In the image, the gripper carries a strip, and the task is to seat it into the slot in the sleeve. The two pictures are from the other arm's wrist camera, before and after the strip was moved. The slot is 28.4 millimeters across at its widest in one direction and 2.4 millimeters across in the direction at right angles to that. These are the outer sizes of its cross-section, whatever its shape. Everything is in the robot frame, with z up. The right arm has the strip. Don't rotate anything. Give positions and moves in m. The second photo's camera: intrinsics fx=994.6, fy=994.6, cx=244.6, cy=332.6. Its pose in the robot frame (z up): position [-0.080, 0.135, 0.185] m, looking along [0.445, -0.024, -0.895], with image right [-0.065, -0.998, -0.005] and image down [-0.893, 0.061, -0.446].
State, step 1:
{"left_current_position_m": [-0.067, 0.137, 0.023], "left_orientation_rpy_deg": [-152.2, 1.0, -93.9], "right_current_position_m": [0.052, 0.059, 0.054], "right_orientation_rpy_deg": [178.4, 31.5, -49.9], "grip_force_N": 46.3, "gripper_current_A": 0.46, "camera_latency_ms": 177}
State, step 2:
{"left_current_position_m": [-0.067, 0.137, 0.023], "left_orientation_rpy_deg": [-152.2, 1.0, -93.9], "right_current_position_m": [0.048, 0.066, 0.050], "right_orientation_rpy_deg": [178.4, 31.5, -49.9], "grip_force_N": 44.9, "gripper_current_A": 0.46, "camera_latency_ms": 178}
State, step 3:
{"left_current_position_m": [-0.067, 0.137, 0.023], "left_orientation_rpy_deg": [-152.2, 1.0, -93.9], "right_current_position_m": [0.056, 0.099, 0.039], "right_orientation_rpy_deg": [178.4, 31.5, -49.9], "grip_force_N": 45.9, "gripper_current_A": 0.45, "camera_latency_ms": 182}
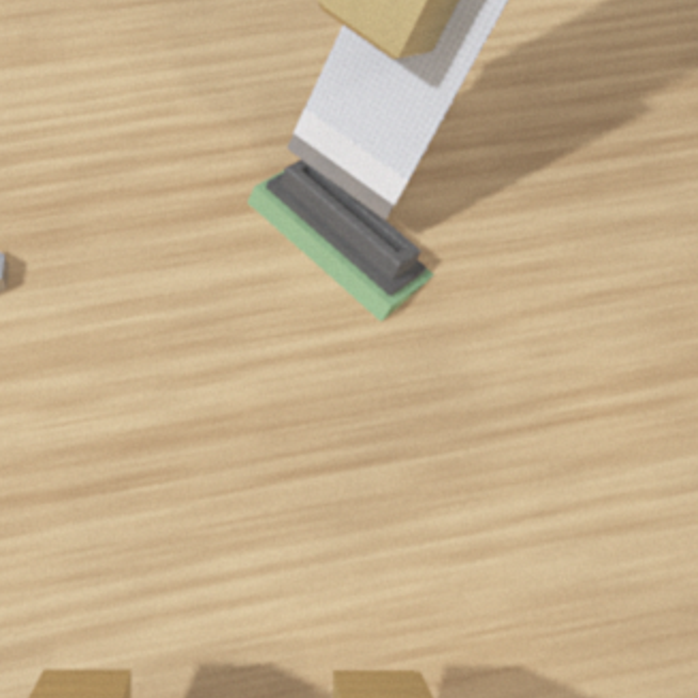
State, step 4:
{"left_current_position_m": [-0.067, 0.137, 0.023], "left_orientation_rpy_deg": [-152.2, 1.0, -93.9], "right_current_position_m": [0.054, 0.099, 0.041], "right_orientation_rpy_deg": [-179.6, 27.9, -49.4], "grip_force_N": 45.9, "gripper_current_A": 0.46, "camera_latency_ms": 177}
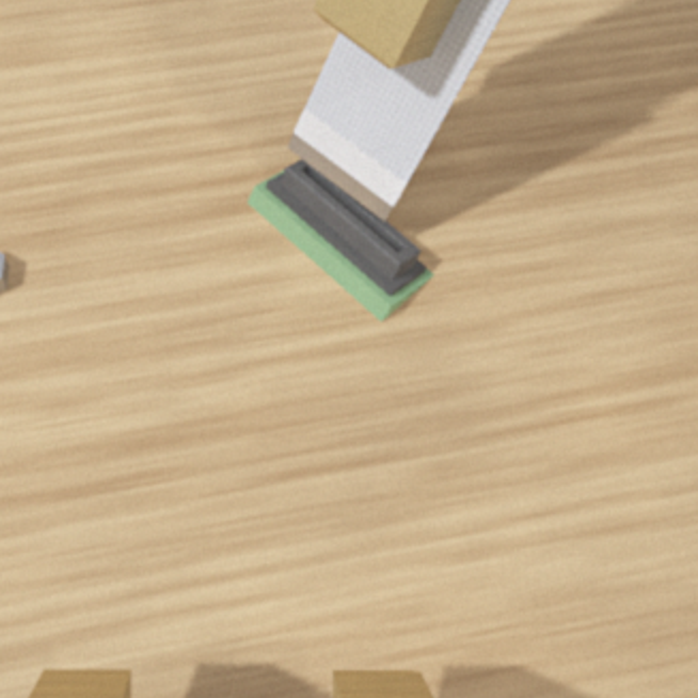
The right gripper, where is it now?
[0.054, 0.099, 0.041]
